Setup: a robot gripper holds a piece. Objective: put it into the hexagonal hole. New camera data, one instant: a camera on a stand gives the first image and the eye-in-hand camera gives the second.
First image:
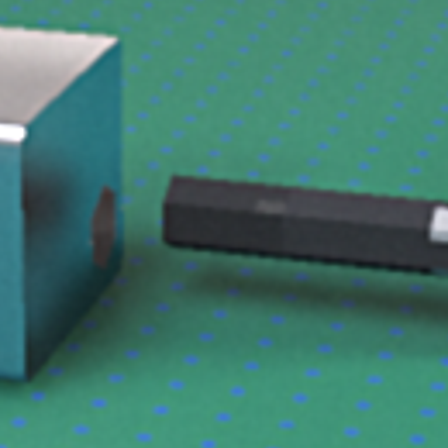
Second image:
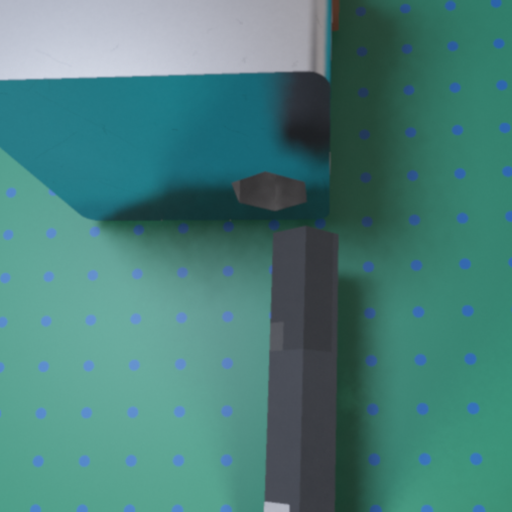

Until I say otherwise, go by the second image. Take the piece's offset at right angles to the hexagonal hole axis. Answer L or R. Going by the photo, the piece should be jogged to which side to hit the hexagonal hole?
L
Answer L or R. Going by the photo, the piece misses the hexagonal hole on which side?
R
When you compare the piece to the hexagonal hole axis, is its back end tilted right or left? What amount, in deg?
Left, 0.2°
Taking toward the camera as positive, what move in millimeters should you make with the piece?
-2.5 mm
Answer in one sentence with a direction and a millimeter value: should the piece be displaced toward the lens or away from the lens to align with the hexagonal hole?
It should be displaced 2.5 mm away from the lens.
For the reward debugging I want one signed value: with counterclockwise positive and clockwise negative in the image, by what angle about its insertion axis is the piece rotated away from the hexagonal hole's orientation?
-3.1°
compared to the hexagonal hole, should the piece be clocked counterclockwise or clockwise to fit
counterclockwise
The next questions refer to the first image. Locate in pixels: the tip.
(171, 211)
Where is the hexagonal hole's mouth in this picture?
(104, 226)
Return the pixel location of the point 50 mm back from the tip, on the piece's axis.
(397, 234)
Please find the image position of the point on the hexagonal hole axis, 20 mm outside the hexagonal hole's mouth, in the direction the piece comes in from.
(192, 235)
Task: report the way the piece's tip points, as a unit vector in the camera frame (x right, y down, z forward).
[-0.94, -0.08, 0.32]
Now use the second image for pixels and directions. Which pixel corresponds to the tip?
(305, 240)
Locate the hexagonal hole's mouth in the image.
(270, 192)
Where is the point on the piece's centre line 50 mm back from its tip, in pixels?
(300, 459)
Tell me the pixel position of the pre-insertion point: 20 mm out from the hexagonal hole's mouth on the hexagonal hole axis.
(268, 273)
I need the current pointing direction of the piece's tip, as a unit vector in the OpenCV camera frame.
[0.02, -0.99, 0.13]
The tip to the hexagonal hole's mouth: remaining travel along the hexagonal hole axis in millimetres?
12.8 mm
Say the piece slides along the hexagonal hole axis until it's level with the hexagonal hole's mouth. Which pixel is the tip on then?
(306, 188)
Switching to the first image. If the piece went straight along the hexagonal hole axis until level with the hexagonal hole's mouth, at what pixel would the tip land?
(115, 205)
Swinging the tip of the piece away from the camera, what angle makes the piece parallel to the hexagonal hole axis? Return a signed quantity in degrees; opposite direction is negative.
-0.2
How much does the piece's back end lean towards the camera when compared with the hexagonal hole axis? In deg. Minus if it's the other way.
0.2
